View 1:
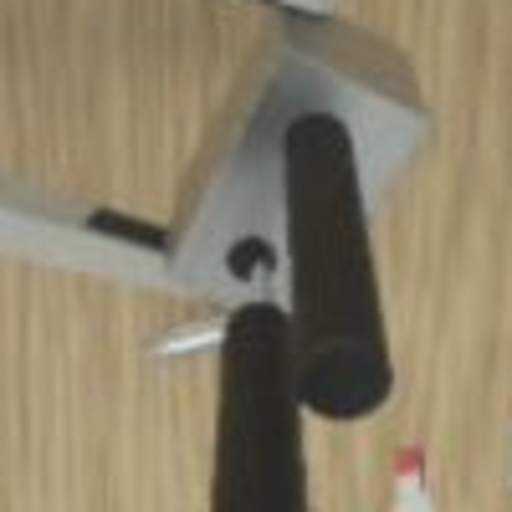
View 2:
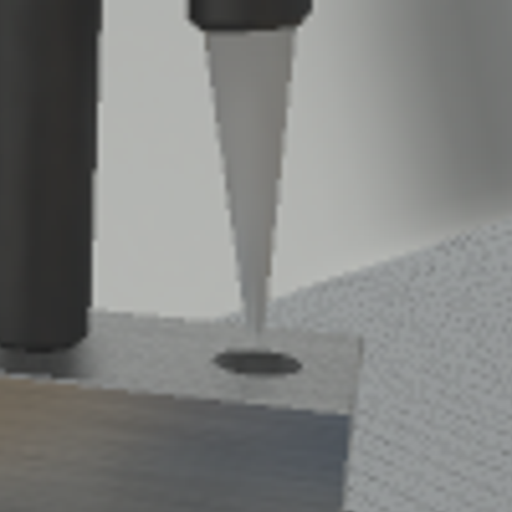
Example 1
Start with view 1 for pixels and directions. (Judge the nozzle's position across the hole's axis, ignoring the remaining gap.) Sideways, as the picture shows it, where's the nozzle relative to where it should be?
Too far right
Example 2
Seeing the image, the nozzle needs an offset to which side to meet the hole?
The left
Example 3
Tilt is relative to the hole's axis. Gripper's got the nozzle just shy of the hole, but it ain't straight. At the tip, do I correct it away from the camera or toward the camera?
Toward
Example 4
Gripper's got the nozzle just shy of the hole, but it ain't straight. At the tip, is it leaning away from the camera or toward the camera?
Away
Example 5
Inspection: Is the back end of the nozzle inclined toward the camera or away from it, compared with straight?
The back end is inclined 6.2° toward the camera.
